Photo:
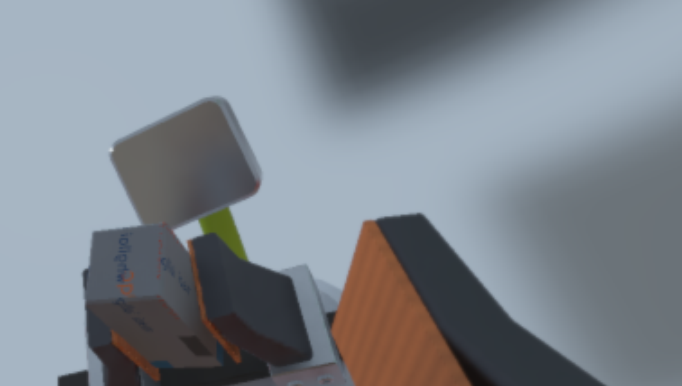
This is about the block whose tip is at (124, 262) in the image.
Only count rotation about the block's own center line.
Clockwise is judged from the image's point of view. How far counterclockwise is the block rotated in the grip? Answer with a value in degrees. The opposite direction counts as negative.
-10.9
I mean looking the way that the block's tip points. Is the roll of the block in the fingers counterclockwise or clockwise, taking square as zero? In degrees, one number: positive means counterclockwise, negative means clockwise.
10.9
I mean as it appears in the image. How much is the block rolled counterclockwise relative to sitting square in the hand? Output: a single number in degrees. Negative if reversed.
-10.9
